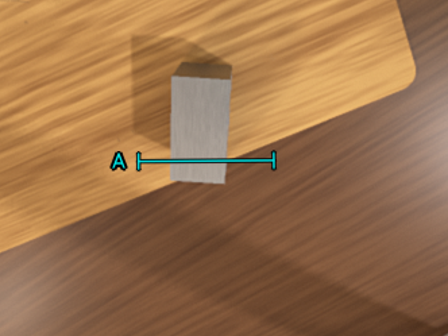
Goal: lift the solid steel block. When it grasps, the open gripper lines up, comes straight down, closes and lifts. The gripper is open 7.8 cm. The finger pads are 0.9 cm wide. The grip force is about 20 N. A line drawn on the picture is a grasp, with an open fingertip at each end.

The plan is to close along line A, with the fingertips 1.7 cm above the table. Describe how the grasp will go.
It's held firmly, and lifts cleanly.
